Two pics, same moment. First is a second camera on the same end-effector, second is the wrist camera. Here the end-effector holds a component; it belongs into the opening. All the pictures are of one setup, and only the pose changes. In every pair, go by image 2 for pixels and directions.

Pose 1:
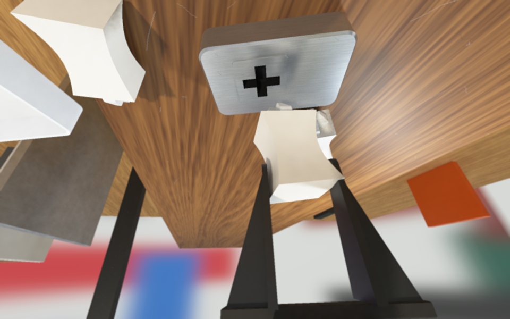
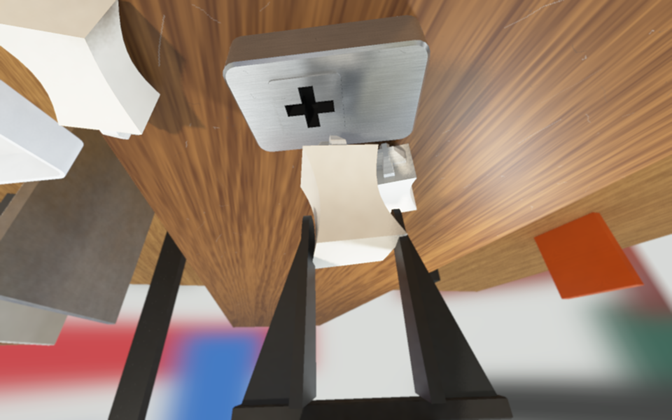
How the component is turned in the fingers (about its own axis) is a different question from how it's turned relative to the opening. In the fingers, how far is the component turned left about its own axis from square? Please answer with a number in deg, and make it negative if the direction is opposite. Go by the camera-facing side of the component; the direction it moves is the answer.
-13.8
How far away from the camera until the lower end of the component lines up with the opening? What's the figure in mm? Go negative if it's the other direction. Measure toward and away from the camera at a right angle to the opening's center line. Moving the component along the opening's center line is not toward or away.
-12.0
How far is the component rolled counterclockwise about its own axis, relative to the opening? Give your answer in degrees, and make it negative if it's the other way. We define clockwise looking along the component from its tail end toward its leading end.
-14.1
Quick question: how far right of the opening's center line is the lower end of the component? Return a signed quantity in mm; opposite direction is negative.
12.8

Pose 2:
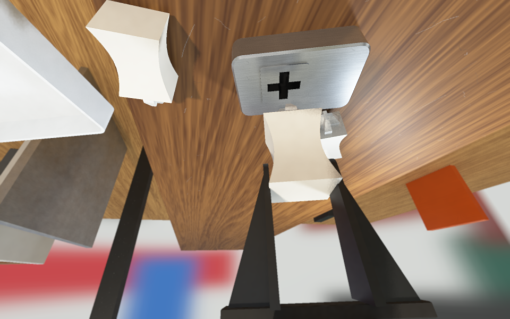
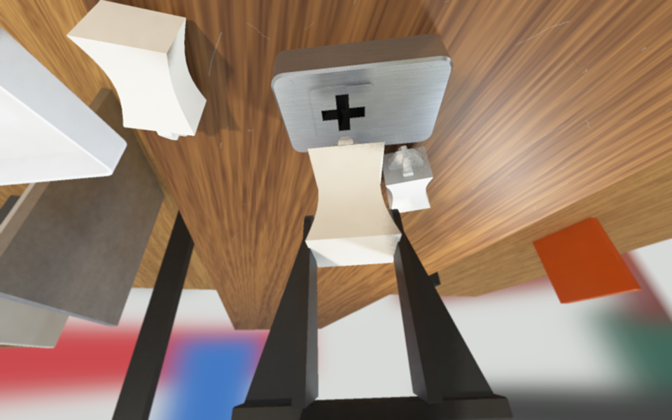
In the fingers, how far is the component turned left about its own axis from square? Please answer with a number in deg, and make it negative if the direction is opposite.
0.0
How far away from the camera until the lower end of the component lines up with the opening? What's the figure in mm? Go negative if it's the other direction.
0.0
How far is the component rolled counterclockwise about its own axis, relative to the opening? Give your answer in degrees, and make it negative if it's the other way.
0.0
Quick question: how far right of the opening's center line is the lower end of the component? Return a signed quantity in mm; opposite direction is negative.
0.0

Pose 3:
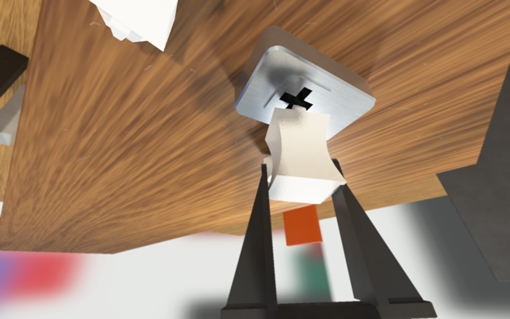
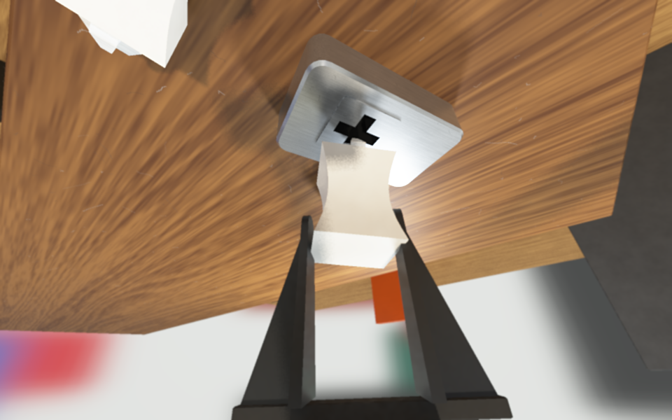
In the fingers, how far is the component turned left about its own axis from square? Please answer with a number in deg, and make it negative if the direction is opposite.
-13.4
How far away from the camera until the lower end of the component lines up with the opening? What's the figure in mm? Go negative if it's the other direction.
-5.0
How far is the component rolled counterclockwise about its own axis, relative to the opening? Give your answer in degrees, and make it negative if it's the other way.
19.9
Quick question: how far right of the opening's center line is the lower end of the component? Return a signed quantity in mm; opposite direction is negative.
-3.3

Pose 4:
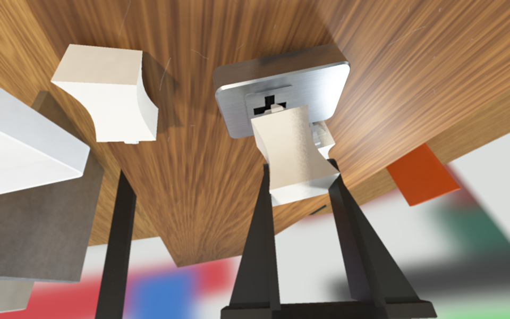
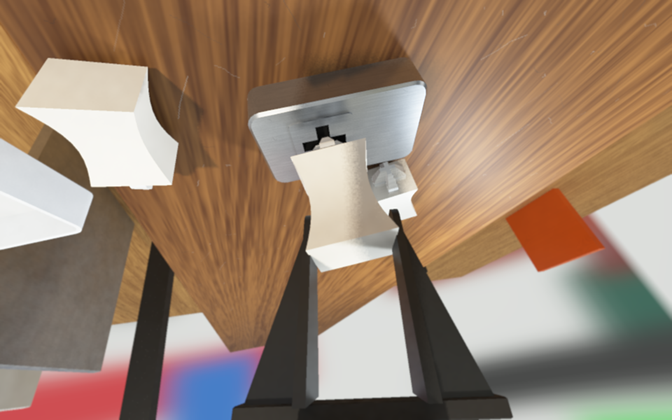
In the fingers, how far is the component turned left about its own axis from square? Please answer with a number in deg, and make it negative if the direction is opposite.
2.5
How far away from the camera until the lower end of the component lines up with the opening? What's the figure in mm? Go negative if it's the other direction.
9.2
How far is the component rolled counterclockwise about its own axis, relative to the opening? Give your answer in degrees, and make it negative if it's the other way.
2.7

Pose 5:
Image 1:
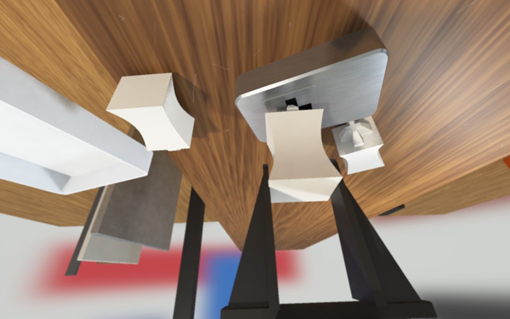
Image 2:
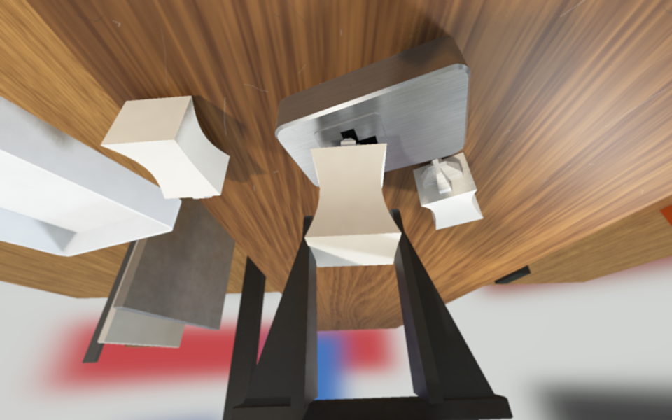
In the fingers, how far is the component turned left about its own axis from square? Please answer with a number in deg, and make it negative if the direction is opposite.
0.0
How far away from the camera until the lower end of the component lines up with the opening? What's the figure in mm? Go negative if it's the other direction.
1.2
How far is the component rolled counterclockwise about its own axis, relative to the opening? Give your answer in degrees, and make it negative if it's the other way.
-16.2
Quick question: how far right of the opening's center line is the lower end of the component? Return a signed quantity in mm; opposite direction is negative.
-3.7

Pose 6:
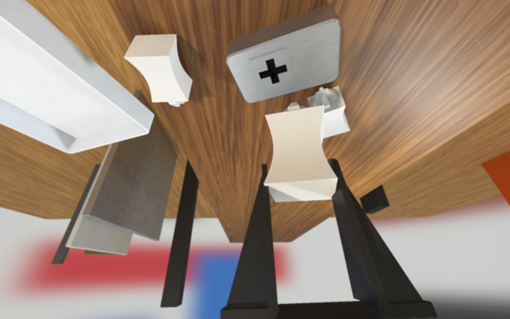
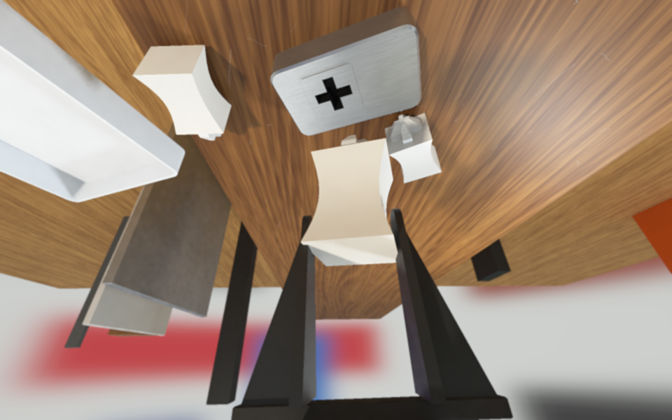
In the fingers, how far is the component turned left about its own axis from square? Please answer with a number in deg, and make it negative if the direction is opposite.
11.5
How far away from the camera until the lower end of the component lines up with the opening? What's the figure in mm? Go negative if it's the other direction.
13.5
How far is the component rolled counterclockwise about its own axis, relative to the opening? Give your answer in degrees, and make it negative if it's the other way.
-2.0
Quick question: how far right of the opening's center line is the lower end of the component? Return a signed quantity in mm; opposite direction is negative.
13.4
